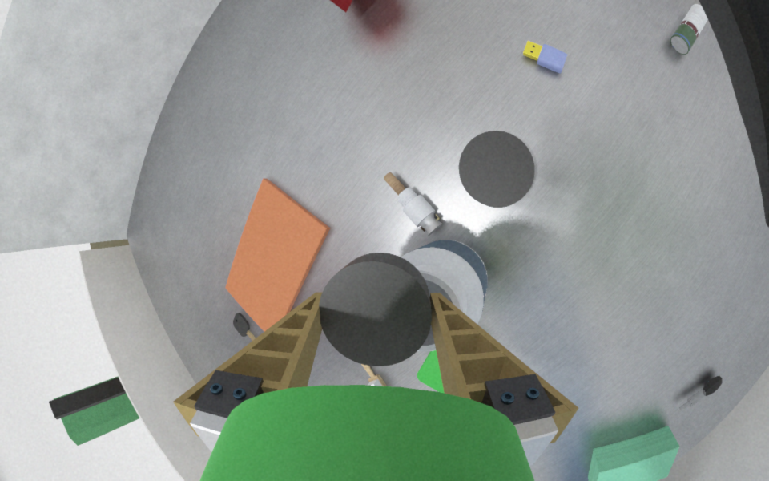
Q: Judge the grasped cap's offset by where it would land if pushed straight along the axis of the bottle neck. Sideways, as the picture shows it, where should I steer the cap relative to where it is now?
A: Further right
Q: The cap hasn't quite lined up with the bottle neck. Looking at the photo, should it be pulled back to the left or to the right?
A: It should be pulled back to the right.
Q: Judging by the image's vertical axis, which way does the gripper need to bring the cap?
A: Down
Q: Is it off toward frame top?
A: Yes
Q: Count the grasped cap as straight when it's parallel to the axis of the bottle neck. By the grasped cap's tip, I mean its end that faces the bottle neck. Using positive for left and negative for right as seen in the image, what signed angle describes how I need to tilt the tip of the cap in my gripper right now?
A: -16°
